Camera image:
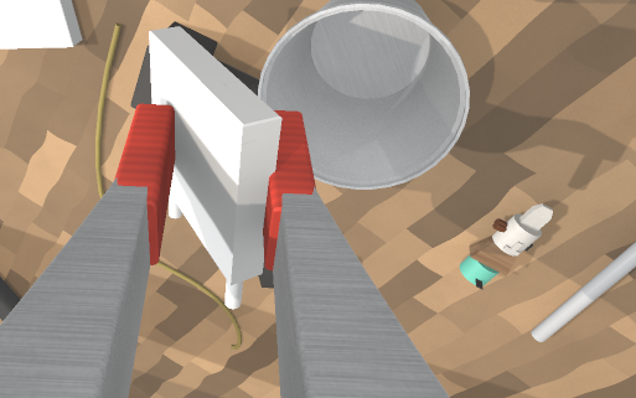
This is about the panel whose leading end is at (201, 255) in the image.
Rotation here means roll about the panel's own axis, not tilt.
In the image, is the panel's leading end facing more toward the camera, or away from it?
away
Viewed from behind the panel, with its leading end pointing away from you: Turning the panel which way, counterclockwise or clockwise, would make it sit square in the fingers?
clockwise
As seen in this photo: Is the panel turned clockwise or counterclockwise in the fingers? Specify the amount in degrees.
28° counterclockwise
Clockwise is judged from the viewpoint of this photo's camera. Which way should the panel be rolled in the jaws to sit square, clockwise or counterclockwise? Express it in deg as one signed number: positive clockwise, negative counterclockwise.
28
